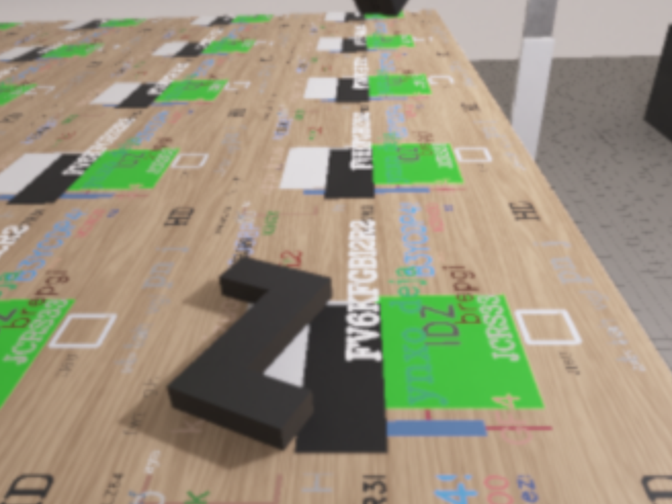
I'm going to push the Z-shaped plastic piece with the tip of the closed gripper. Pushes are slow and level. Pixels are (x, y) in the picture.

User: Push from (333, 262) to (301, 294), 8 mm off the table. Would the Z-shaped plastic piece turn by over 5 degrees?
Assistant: No.
